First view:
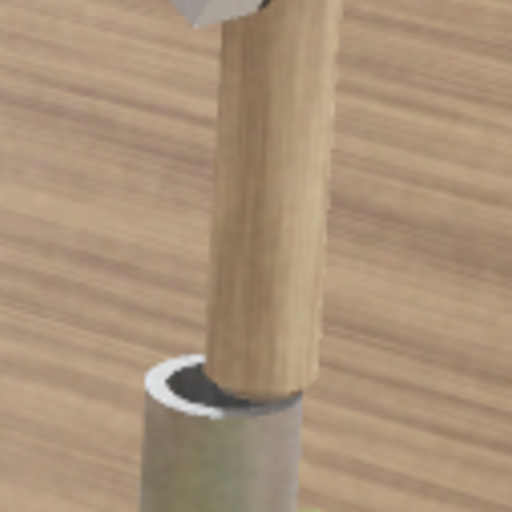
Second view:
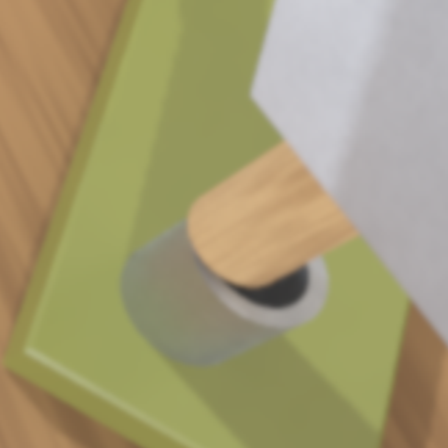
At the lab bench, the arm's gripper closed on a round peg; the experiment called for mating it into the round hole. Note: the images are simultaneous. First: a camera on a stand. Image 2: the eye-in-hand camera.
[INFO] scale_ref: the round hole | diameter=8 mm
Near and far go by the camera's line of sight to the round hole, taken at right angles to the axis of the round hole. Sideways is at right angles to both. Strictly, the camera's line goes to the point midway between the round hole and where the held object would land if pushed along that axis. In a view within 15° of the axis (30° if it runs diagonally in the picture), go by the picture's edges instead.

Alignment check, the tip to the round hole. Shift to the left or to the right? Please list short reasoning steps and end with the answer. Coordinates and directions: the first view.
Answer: Tip at [259, 383], round hole at [224, 385]
Gap along the axis ≈ 0.2 mm
Pushed straight in, it lands at [259, 385]
Its miss has a component of 34.8 px to the right
Scale that way ≈ 14.62 px/mm
Offset = 34.8 / 14.62 = 2.4 mm
Answer: left
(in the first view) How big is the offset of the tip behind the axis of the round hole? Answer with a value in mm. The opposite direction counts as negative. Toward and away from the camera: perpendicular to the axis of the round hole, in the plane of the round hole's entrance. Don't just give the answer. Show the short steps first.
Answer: The first view: tip at [259, 383], round hole at [224, 385]
The second view: tip at [231, 241], round hole at [258, 259]
Let g be the gap along the axis, d the offset away from the first view's camera, and s the offset to the right in the first view
s ≈ 2.4 mm
In the first view it looks 0.3 mm out along the axis: 0.92 g + 0.39 d = 0.3
In the second view it looks -0.8 mm out along the axis: 0.53 g - 0.8 d - 0.26 s = -0.8
Solving: g = 0.2 mm, d = 0.3 mm
Answer: 0.3
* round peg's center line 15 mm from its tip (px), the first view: [271, 177]
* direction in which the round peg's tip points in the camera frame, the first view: [-0.04, 0.96, 0.26]
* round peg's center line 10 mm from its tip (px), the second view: [289, 206]
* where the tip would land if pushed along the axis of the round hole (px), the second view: [230, 241]
